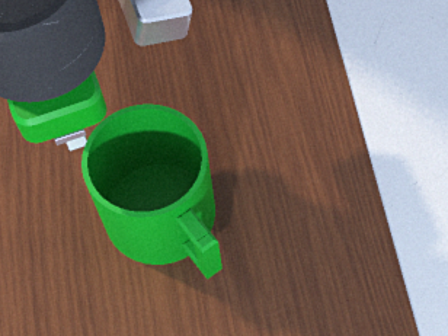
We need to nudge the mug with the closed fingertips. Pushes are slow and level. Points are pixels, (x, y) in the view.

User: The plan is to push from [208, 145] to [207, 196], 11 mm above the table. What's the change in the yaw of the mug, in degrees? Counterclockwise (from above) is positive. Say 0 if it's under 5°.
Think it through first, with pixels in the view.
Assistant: In the view, it goes mostly down.
The center of mass is at [159, 198]. Projected to the push's height, it's at [162, 212].
The push's line passes right of the center of mass.
Pushing down, right of the center of mass, turns it clockwise.
Answer: -25
